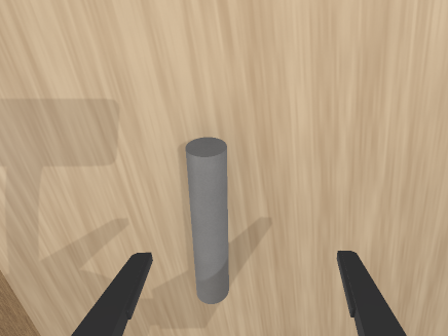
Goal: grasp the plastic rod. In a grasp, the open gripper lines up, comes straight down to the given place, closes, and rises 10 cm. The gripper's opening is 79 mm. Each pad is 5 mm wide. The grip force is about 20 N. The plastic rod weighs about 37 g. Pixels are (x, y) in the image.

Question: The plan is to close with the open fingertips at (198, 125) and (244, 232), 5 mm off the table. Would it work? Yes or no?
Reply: No
